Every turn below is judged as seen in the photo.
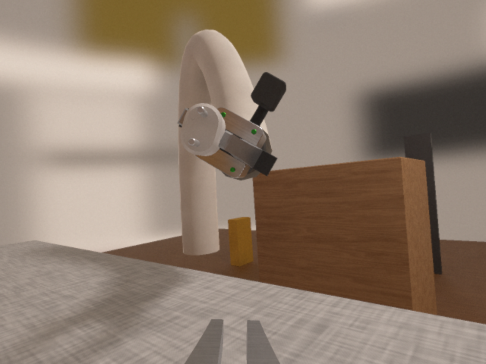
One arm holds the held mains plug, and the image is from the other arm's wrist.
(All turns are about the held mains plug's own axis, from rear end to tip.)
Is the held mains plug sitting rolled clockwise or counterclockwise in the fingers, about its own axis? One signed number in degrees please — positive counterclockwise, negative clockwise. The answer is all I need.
14
